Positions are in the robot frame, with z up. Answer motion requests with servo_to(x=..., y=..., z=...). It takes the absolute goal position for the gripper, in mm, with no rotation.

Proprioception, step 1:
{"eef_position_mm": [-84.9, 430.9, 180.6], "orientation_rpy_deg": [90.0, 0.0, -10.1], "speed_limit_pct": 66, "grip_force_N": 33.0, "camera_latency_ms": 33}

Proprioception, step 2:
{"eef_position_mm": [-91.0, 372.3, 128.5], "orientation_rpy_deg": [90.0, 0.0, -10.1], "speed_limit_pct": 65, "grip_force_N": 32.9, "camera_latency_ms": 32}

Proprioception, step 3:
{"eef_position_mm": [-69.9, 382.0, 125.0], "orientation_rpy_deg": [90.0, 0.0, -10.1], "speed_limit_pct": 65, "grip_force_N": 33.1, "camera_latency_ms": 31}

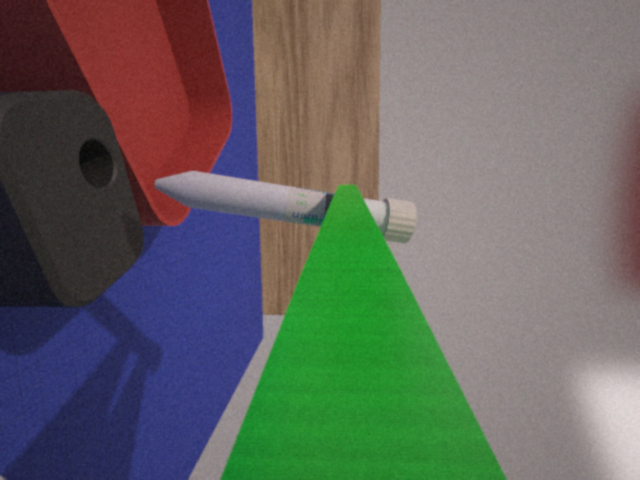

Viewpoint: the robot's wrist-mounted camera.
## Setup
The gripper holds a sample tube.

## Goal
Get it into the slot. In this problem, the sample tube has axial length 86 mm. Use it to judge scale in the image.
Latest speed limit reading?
65%
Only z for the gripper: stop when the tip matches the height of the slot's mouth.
servo_to(x=-69.9, y=382.0, z=106.7)
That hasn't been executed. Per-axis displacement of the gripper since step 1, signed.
[15.0, -48.9, -55.6]
